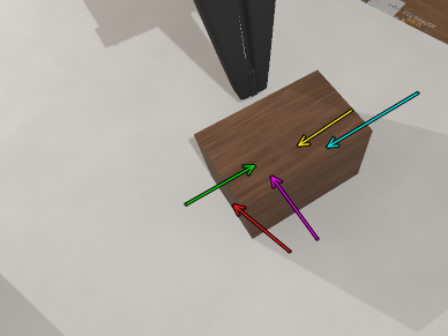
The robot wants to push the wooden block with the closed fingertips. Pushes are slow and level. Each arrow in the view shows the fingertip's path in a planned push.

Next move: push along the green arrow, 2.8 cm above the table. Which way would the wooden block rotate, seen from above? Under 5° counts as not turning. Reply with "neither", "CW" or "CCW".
neither
